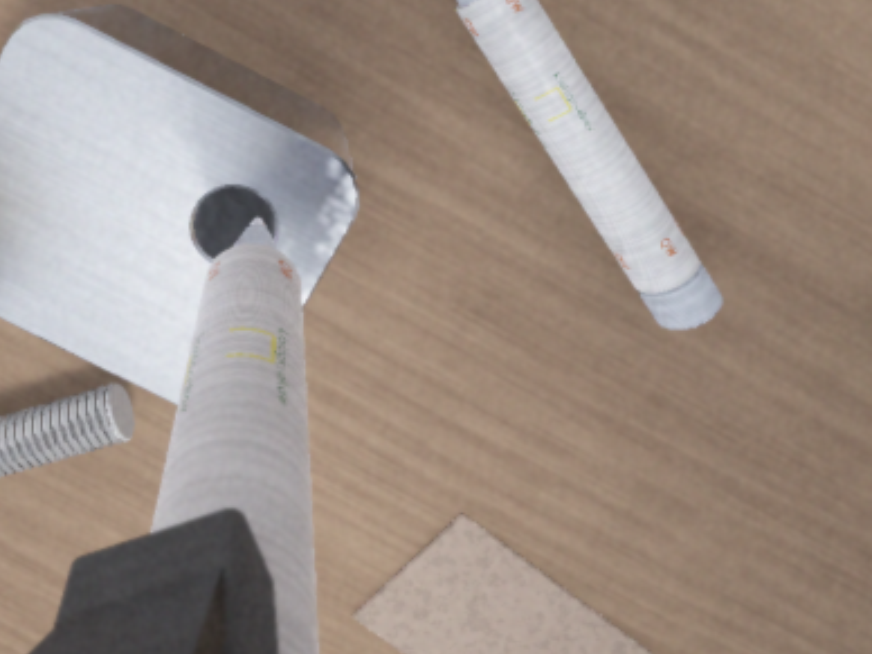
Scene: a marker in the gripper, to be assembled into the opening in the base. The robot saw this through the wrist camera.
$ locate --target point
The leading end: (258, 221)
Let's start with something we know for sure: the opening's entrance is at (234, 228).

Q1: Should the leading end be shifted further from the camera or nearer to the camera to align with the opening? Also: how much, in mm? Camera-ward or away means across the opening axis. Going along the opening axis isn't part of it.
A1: Further, 3 mm
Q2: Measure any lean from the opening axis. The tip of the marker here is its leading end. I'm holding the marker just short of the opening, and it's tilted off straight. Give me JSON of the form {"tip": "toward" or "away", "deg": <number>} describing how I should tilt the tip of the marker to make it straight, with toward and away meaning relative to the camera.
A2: {"tip": "away", "deg": 4}
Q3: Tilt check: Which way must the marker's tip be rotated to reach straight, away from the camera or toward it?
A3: The tip must be rotated 4° away from the camera.
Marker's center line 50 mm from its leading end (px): (246, 364)
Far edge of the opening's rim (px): (225, 265)
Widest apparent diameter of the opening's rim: 83 px
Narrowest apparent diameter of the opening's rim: 78 px
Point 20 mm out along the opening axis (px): (223, 265)
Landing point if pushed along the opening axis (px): (258, 220)
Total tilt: 5°
